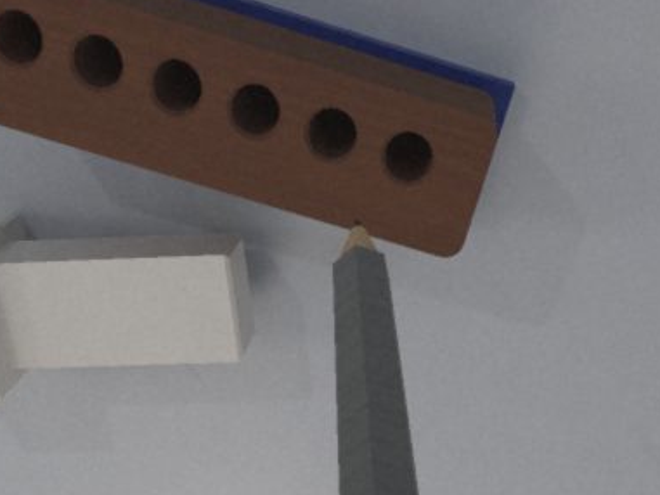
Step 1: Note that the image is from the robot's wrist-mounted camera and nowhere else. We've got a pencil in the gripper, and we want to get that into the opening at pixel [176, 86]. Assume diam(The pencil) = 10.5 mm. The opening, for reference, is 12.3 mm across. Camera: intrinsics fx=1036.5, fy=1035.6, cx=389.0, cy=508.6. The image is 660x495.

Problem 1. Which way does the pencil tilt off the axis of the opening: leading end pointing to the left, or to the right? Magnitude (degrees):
7° left
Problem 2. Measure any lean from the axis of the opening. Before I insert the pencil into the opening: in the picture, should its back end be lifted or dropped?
Lifted
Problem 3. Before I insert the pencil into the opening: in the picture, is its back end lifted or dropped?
Dropped
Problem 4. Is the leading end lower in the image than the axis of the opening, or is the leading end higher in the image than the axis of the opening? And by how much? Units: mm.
12.6 mm lower
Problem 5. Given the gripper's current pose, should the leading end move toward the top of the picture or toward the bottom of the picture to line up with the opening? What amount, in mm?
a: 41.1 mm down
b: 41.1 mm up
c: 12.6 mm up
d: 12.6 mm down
c
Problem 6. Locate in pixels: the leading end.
(357, 222)
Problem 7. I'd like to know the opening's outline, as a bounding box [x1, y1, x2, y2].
[151, 59, 200, 112]
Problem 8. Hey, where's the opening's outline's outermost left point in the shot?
(151, 86)
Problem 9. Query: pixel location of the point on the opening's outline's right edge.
(200, 86)
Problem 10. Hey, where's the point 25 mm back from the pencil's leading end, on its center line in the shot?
(361, 275)
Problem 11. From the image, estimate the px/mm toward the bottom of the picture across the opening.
4.3
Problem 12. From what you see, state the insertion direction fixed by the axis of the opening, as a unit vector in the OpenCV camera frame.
[0.07, -0.52, 0.85]
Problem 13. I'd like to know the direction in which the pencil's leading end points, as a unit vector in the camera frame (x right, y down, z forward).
[-0.06, -0.59, 0.81]
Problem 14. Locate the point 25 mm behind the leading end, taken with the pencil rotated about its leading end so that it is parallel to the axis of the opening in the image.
(343, 262)
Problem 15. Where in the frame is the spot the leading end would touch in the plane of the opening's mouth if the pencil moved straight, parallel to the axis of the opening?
(384, 142)
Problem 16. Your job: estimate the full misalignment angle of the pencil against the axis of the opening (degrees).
9
